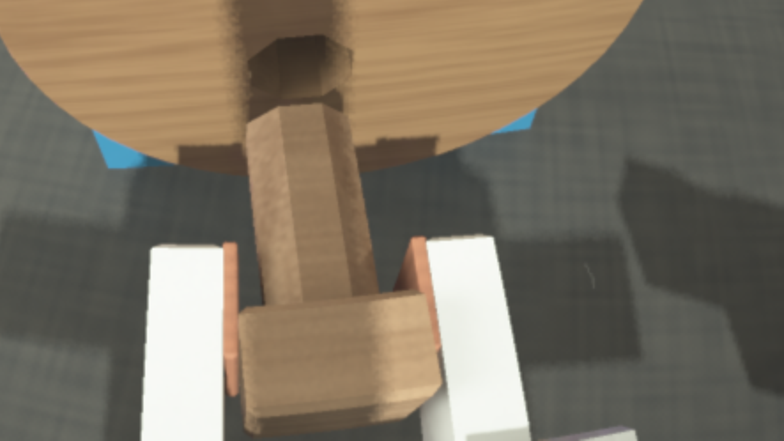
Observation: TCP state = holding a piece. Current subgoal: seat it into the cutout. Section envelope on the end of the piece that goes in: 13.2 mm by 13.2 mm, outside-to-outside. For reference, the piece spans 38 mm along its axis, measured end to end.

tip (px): (296, 130)
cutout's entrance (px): (301, 68)
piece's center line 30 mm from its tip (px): (326, 353)

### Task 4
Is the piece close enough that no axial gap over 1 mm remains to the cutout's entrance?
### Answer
no
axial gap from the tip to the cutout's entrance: 7 mm
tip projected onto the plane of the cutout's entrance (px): (291, 84)
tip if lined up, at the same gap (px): (306, 114)
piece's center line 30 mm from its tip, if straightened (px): (318, 349)

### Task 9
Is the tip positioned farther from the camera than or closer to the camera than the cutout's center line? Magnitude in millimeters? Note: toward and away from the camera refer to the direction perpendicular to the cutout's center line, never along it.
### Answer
farther, 3 mm

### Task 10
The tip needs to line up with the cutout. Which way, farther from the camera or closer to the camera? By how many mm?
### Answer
closer, 3 mm

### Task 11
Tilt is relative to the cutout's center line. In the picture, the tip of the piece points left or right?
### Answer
left

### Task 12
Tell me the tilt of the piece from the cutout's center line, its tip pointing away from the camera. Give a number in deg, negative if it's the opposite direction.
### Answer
-4.1

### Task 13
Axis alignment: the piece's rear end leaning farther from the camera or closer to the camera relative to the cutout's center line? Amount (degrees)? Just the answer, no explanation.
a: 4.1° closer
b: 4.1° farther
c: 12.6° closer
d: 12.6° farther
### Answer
b
